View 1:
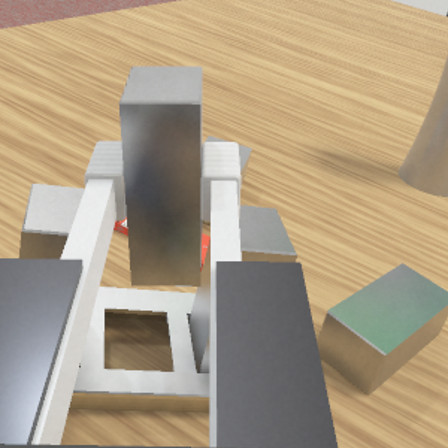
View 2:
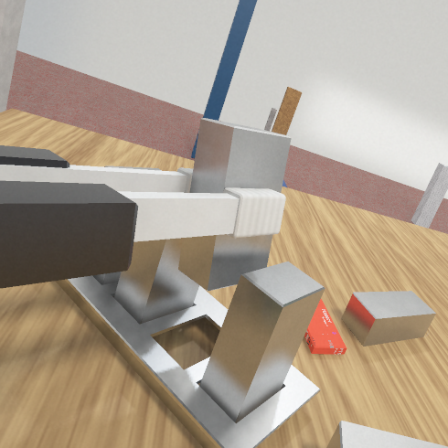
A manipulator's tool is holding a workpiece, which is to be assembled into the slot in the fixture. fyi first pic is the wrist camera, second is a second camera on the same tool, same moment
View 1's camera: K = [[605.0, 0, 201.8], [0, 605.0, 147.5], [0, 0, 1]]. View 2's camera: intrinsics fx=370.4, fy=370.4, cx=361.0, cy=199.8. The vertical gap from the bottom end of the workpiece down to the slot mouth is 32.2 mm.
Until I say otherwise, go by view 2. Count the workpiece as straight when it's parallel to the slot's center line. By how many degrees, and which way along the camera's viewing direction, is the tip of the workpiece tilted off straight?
7.2° toward the camera
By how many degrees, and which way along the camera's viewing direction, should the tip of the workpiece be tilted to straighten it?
7.2° away from the camera
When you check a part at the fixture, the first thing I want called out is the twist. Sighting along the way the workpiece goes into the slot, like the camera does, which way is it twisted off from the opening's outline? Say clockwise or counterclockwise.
clockwise
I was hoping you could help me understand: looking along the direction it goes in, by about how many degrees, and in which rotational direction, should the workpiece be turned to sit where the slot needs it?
8.8° counterclockwise
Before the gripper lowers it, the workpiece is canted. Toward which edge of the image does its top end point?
Left
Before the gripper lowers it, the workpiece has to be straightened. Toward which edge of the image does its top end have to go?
Right
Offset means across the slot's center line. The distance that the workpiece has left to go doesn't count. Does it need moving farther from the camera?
Yes.
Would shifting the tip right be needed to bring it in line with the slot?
No
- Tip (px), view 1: [168, 259]
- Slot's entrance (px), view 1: [137, 338]
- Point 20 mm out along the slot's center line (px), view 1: [148, 287]
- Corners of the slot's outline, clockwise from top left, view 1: [104, 307], [166, 311], [174, 372], [103, 369]
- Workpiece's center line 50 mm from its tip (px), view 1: [164, 95]
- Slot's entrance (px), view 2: [196, 339]
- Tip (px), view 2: [222, 275]
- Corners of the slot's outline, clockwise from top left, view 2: [149, 334], [206, 314], [238, 342], [183, 369]
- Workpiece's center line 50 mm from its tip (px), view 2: [246, 137]
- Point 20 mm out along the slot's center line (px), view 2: [211, 296]
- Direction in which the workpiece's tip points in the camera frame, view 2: [-0.22, 0.96, 0.16]
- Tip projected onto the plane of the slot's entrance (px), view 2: [196, 347]
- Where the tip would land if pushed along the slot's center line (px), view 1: [149, 345]
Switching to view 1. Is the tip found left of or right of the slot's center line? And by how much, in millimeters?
Right, 4 mm
